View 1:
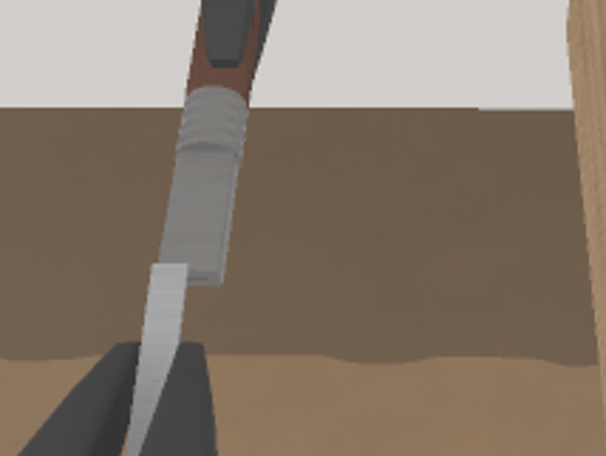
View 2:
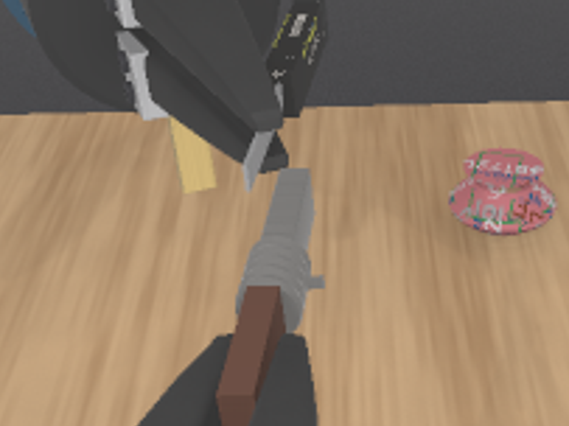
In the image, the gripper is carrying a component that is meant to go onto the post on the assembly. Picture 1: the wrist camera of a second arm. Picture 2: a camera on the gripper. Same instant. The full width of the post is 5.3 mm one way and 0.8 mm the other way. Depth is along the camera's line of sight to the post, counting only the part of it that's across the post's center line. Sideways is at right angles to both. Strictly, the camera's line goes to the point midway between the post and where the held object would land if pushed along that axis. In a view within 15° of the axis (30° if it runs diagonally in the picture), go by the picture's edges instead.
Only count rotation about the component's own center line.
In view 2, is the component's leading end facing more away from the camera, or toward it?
Away
